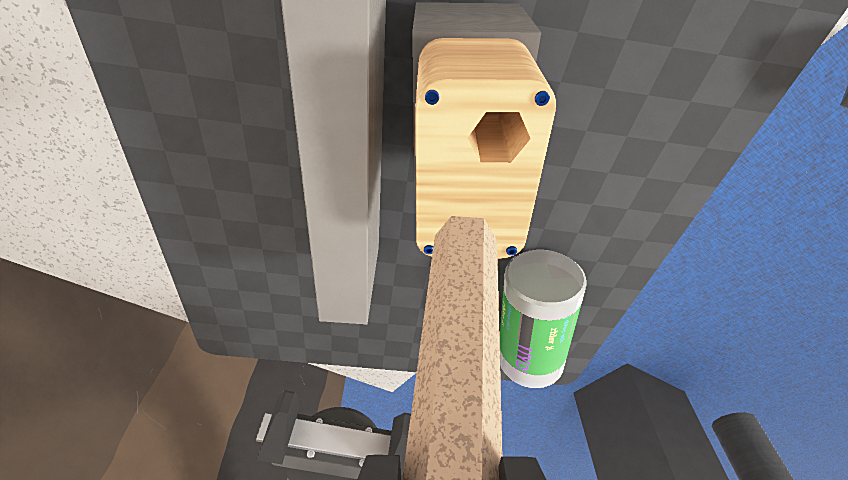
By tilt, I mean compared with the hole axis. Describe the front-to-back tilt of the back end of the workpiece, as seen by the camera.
Leaning away from the camera
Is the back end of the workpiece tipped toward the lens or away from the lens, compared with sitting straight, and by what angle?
Away from the lens, 2°
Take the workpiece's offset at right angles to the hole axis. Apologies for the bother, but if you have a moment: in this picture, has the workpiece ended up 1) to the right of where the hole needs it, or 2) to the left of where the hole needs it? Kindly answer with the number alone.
2
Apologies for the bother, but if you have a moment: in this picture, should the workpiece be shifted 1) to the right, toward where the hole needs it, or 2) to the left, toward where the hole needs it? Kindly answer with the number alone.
1
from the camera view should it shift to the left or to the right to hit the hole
to the right
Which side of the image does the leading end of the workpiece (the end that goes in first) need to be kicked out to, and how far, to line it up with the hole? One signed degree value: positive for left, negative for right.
6°
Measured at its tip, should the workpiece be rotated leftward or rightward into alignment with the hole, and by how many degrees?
Leftward, 6°
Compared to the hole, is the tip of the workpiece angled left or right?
Right.
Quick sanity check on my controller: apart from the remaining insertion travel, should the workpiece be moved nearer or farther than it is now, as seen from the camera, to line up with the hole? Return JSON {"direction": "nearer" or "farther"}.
{"direction": "nearer"}
